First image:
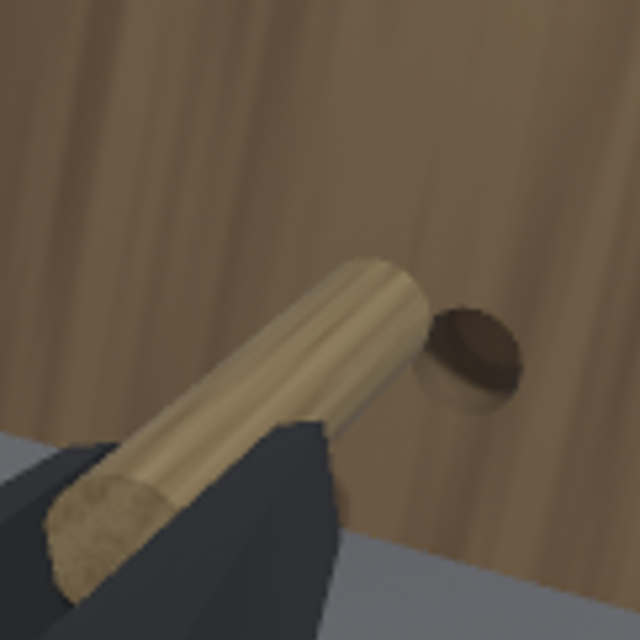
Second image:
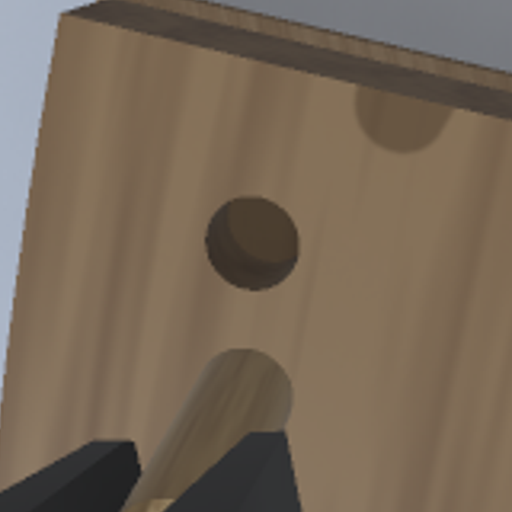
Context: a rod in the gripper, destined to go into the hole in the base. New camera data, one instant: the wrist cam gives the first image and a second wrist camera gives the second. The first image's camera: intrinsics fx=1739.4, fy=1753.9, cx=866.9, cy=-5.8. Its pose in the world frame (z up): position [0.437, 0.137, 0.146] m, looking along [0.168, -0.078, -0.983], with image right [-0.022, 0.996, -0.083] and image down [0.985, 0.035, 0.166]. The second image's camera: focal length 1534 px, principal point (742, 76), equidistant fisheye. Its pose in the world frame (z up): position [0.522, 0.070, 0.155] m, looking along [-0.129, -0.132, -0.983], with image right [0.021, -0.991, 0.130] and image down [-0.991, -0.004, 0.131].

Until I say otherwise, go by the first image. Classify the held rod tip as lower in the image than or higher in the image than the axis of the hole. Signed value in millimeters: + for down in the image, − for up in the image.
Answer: -9.2
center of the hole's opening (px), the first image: (466, 362)
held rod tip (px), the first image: (373, 315)
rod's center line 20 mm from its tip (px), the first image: (237, 441)
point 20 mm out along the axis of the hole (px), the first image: (373, 475)
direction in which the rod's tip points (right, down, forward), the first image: [0.11, -0.18, 0.98]
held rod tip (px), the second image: (245, 394)
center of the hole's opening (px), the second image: (252, 243)
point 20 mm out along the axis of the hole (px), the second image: (206, 304)
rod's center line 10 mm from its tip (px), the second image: (225, 436)
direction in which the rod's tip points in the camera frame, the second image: [-0.16, -0.12, 0.98]
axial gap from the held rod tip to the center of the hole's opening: 15.1 mm
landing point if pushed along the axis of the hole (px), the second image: (274, 340)
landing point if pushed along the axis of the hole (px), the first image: (444, 247)
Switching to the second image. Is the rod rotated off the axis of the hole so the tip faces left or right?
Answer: left
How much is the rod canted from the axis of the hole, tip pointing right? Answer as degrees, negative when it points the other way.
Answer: -2
